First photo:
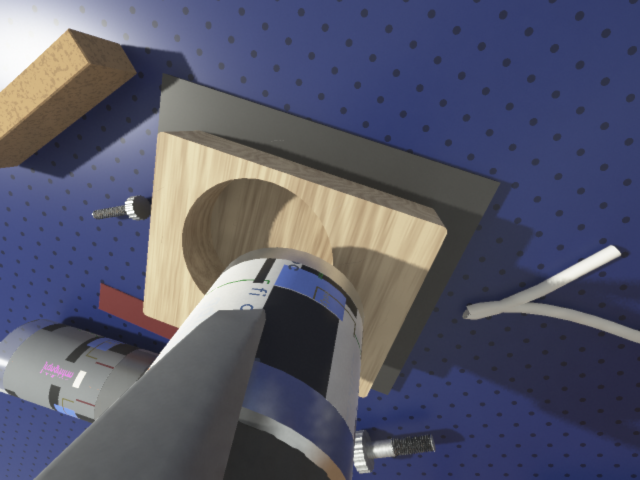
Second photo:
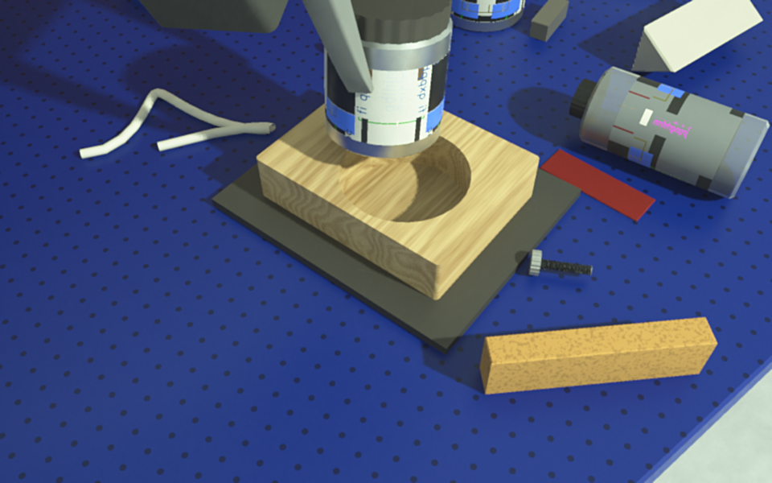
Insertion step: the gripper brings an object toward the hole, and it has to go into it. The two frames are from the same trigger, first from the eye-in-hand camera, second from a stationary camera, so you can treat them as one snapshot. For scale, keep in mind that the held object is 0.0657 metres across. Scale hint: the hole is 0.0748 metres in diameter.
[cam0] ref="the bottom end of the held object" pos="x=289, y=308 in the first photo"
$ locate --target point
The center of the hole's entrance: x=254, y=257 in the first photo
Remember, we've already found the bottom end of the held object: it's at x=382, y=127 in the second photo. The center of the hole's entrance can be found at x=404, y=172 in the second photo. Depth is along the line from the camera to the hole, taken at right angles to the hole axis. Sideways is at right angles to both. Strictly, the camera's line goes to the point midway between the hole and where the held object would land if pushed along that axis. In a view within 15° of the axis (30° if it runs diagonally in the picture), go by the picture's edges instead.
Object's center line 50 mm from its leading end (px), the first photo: x=247, y=419
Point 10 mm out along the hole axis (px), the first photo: x=246, y=266
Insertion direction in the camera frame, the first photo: [0.18, -0.34, 0.92]
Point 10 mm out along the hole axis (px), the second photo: x=405, y=159
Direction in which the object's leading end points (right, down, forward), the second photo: [-0.05, 0.75, 0.66]
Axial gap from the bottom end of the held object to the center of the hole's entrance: 12.9 mm
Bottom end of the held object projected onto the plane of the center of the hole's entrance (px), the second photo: x=383, y=144
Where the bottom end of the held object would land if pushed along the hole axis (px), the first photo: x=296, y=294
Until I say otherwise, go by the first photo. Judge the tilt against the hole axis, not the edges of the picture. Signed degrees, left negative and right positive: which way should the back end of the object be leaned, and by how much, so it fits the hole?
-5°
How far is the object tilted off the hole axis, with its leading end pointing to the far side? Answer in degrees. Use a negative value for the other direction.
-7
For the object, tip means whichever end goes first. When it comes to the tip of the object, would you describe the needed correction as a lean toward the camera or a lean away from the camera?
Away
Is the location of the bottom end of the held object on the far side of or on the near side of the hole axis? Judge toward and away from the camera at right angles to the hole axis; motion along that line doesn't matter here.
Far side
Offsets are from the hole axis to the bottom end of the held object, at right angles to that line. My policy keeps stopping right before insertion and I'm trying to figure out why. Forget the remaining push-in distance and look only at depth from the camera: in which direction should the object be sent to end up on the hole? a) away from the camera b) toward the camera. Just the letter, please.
b
